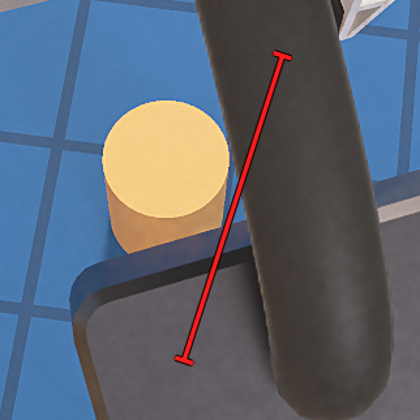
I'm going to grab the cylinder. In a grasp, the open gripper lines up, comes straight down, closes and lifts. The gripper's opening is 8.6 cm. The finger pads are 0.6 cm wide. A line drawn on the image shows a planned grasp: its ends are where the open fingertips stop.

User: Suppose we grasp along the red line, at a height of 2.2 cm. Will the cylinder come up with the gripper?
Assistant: No
